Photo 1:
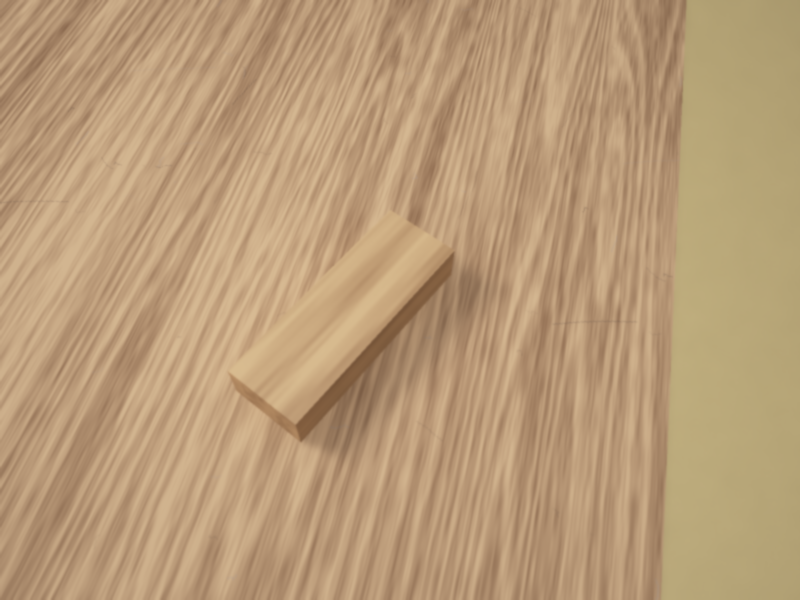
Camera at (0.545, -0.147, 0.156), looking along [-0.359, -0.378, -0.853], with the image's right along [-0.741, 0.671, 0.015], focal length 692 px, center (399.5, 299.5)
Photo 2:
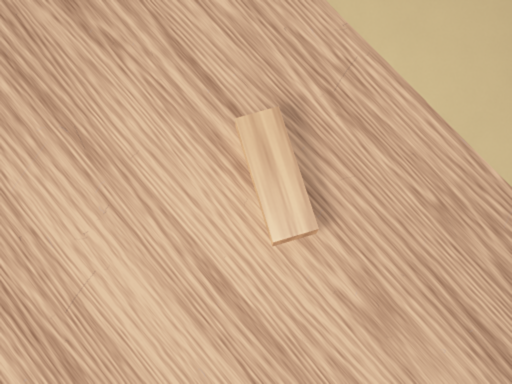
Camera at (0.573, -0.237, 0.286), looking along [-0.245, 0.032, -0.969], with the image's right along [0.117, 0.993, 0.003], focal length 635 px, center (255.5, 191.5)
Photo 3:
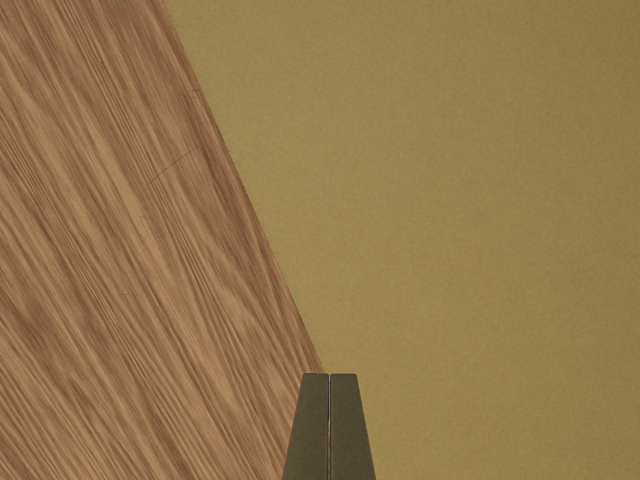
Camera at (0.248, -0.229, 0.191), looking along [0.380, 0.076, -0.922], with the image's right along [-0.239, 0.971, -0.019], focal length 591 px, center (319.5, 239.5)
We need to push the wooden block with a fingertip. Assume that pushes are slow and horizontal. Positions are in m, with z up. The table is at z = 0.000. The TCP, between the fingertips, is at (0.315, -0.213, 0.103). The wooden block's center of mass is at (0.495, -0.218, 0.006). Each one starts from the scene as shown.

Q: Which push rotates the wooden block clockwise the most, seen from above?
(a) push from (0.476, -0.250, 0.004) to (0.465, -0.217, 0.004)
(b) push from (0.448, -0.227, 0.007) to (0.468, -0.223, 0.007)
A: (a)

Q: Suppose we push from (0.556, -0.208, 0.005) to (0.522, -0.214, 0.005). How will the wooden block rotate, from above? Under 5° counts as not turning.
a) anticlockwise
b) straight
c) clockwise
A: b

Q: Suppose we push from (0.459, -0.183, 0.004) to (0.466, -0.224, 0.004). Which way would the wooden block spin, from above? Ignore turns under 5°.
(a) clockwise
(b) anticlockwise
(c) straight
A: b

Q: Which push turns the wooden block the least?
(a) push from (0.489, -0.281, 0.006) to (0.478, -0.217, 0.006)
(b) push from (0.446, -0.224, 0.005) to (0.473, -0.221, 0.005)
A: (b)

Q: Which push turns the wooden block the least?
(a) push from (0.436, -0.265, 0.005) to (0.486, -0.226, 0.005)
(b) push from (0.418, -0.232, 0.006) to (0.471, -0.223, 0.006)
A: (b)
